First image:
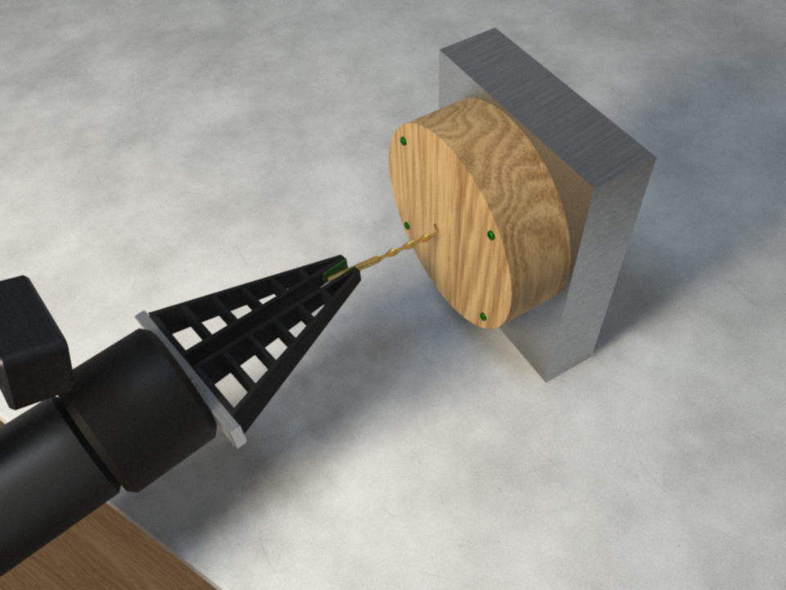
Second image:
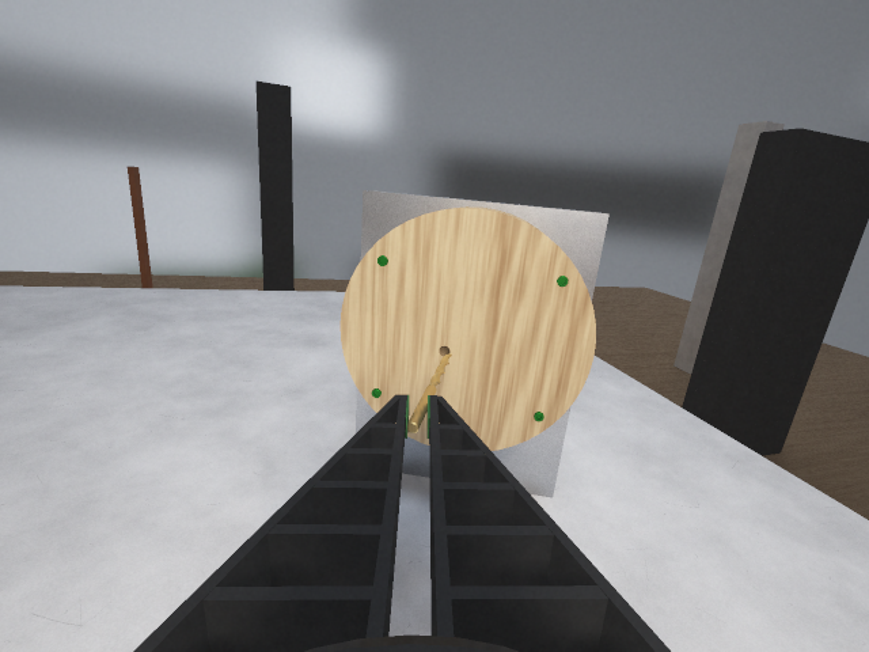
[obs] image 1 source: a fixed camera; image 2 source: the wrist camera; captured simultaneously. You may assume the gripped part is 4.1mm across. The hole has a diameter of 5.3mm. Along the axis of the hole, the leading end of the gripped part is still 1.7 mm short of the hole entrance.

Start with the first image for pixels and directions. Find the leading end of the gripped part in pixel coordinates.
[435, 233]
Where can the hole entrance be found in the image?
[436, 228]
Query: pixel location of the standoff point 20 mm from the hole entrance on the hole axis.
[405, 242]
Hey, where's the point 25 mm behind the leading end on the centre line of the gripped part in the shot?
[395, 251]
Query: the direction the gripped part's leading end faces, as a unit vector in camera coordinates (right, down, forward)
[0.88, -0.40, 0.24]
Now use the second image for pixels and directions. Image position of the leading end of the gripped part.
[448, 356]
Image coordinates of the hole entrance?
[444, 351]
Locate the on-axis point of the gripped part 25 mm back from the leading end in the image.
[437, 377]
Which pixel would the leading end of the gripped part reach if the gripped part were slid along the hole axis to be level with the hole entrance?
[448, 354]
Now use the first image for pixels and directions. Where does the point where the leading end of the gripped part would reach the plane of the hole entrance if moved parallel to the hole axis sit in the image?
[438, 232]
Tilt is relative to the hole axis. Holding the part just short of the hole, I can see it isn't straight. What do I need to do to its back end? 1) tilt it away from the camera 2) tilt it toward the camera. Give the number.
2
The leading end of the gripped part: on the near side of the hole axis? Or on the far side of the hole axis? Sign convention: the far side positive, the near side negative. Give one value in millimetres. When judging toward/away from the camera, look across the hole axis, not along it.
0.0
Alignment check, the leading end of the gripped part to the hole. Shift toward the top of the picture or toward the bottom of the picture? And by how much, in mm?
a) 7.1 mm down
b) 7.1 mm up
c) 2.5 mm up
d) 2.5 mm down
c
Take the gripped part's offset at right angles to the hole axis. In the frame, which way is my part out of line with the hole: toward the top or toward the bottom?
bottom
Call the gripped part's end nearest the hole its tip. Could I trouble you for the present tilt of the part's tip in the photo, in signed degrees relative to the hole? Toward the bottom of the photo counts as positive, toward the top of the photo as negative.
+2°
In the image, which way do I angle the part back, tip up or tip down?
Tip up
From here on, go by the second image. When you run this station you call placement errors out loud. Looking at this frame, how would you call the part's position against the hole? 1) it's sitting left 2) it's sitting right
2
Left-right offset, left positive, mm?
-2.4 mm
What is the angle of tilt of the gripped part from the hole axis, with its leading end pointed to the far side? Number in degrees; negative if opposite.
-2
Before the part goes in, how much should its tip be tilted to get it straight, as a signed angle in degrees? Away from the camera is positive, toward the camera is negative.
+2°
